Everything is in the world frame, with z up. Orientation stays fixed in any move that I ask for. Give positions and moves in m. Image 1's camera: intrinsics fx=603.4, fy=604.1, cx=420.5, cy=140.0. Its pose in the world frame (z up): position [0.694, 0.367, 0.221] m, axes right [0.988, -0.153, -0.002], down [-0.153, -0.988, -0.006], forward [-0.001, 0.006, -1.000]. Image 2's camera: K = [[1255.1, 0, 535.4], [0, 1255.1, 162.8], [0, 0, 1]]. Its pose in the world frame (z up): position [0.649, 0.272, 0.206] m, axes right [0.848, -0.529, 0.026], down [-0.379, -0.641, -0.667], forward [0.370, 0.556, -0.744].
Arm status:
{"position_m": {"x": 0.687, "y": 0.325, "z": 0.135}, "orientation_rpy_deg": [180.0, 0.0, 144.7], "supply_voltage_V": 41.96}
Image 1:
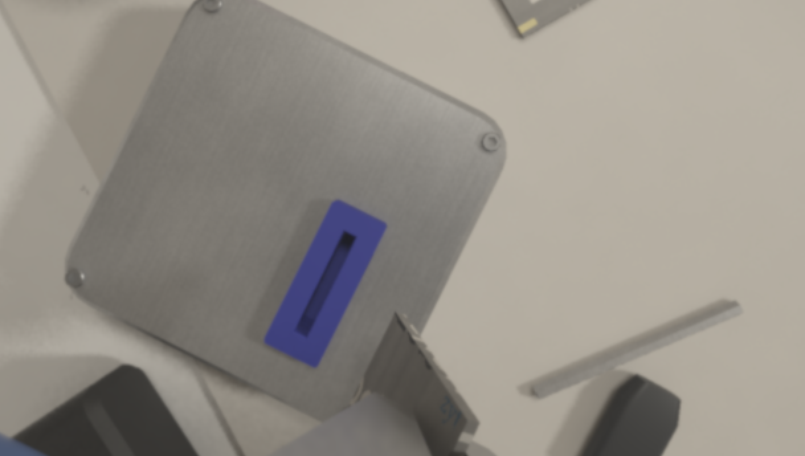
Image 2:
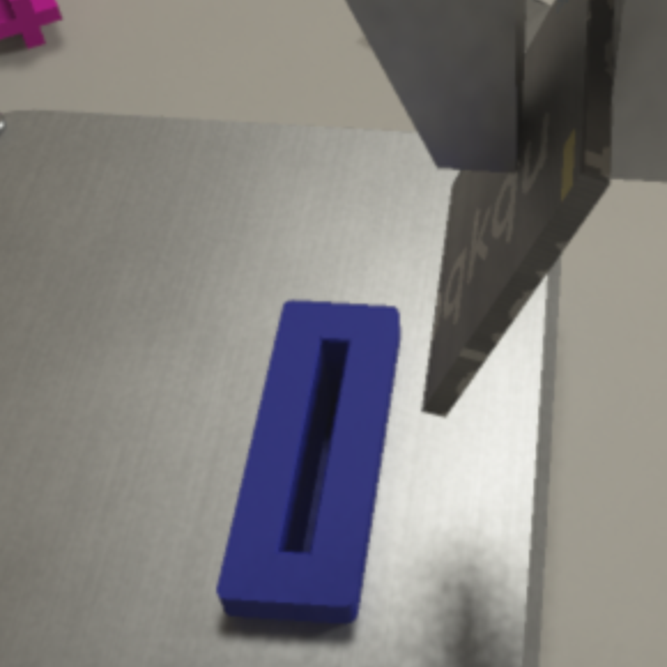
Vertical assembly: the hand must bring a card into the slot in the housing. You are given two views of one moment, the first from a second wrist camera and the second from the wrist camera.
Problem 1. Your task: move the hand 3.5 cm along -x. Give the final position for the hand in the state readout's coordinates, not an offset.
{"x": 0.652, "y": 0.325, "z": 0.135}
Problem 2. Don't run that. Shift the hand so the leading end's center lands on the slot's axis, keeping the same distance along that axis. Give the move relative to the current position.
{"x": -0.011, "y": 0.010, "z": 0.000}
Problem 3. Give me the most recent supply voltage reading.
41.96 V
